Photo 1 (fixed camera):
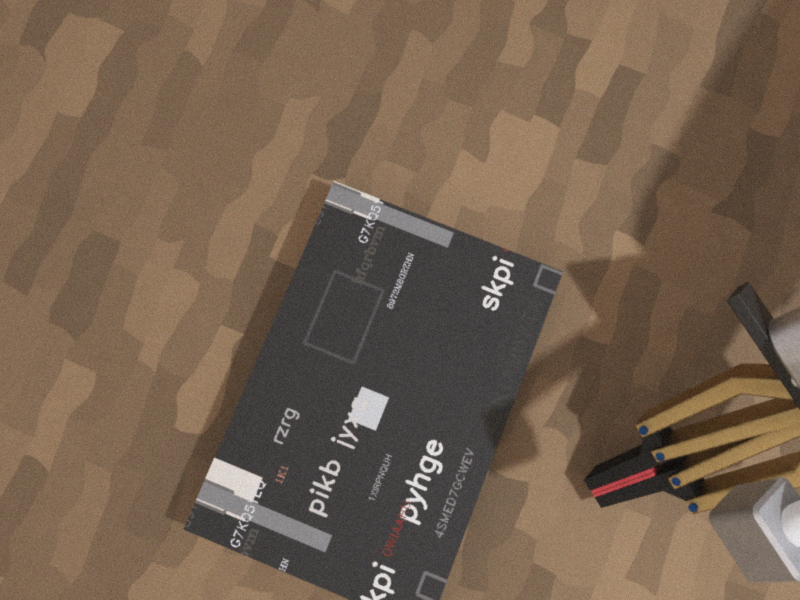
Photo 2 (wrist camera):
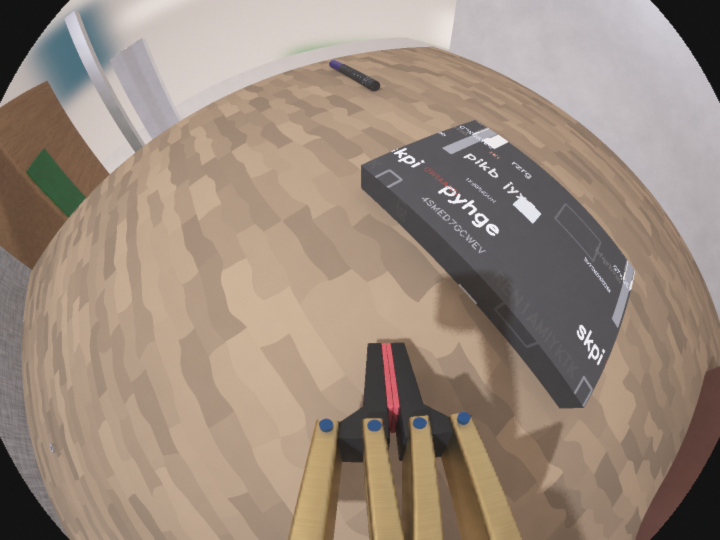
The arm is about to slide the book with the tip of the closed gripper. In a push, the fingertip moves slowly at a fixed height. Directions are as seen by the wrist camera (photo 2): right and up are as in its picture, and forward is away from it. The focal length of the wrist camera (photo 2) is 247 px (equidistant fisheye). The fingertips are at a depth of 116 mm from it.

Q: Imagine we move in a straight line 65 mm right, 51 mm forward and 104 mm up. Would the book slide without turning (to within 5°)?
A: No.

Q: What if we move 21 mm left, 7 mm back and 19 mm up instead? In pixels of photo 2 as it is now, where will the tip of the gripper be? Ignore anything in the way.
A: (340, 324)
